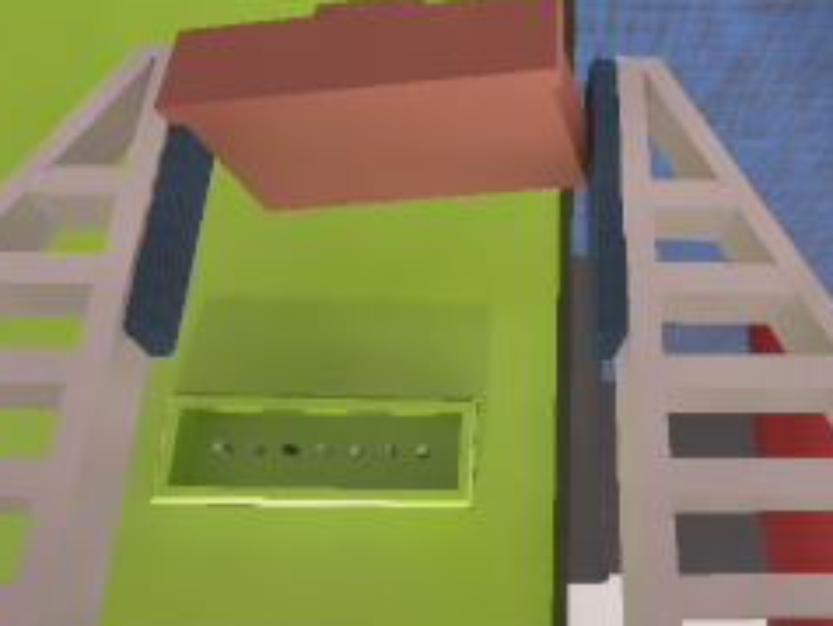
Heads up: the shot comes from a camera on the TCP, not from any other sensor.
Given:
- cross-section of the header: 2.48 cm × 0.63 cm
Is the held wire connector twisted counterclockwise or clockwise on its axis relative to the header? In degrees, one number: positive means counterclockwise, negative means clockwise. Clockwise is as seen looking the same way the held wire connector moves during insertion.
1
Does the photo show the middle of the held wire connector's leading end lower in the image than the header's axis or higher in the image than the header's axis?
higher
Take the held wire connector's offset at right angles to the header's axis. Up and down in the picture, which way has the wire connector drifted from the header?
Up
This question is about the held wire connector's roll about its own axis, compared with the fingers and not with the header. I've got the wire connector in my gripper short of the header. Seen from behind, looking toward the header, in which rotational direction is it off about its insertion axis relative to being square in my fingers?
Clockwise
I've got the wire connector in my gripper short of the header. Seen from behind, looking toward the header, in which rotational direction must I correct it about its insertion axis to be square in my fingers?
Counter-clockwise
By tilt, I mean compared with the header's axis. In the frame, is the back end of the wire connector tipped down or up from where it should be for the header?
up
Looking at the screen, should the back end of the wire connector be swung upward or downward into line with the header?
downward
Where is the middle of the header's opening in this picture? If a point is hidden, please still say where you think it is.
x=318, y=448
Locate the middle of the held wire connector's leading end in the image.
x=427, y=167
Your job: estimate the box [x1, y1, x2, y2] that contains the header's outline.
[166, 406, 462, 490]
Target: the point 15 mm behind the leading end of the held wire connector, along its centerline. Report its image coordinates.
x=358, y=52
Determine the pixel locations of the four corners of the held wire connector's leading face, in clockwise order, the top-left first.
x=282, y=148, x=587, y=120, x=588, y=188, x=268, y=213
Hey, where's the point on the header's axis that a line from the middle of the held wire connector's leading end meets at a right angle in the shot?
x=264, y=426
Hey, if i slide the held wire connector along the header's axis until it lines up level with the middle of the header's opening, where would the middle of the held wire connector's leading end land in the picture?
x=438, y=248
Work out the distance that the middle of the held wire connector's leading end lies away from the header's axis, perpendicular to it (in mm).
19.9 mm
